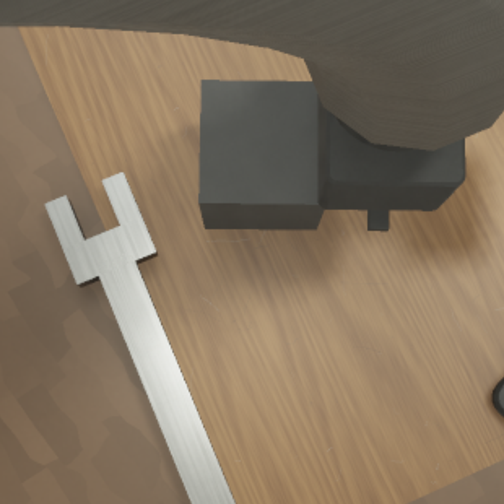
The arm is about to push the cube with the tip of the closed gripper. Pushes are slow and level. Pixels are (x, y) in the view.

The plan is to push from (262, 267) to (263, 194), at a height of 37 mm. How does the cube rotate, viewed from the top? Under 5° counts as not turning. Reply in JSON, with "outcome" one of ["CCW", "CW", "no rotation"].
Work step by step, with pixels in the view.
In the view, it goes mostly up.
The center of mass is at (262, 159).
The push's line passes through the center of mass.
Pushing up, through the center of mass, slides it with almost no turn.
Answer: {"outcome": "no rotation"}
